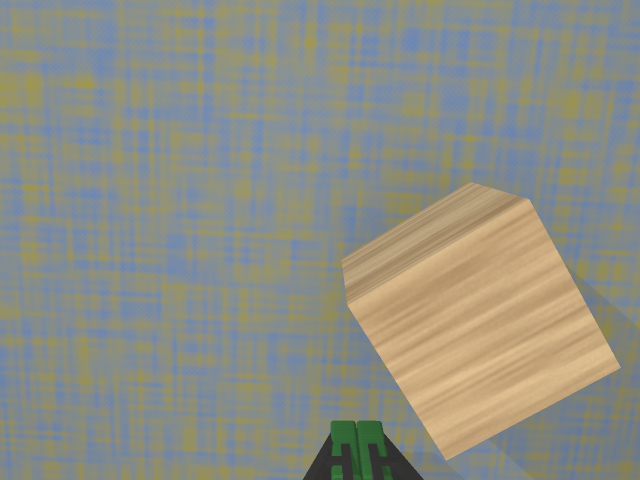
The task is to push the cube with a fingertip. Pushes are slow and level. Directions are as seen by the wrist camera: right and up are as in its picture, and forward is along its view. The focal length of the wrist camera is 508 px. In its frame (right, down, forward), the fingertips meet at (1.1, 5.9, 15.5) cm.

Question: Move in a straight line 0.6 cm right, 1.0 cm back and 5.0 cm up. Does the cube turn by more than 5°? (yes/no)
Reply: yes

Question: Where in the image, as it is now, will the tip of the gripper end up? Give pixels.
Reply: (378, 269)

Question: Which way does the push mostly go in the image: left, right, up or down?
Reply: up

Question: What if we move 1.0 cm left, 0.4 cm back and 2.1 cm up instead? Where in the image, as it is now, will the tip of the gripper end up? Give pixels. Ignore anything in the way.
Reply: (322, 366)
